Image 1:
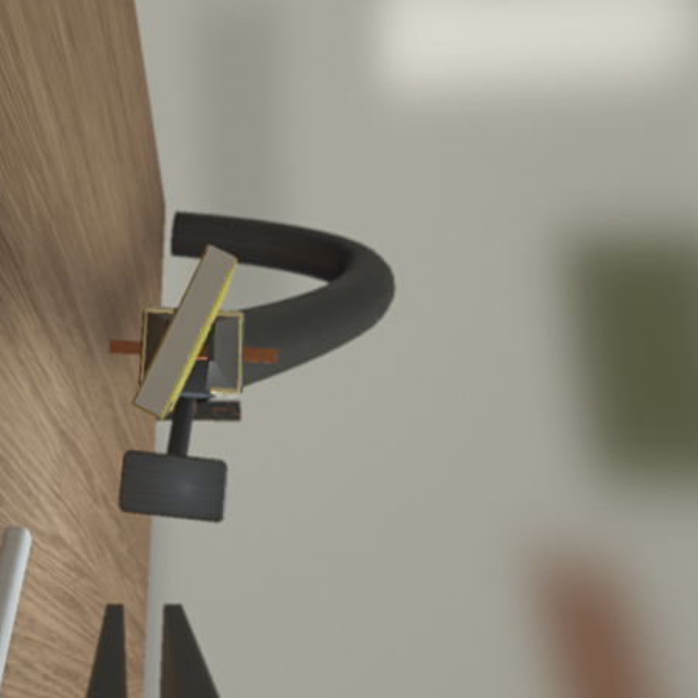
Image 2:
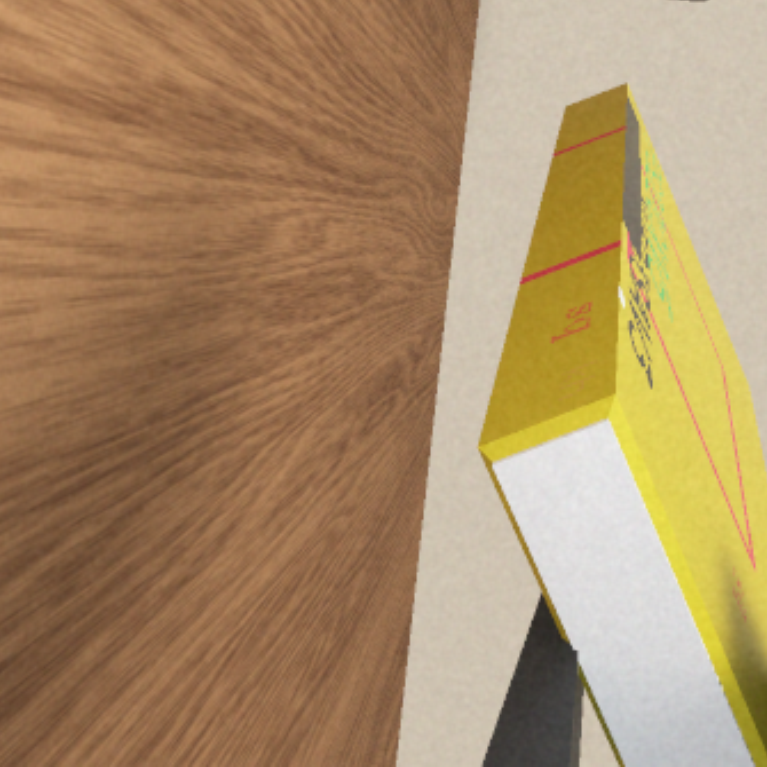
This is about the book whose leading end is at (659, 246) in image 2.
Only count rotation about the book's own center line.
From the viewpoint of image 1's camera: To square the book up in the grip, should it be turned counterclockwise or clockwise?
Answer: Counterclockwise

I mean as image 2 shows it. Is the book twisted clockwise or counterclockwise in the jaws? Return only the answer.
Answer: Counterclockwise

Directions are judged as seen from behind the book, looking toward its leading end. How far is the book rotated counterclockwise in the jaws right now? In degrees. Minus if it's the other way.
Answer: 23

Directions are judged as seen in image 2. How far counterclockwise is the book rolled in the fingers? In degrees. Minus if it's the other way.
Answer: 23
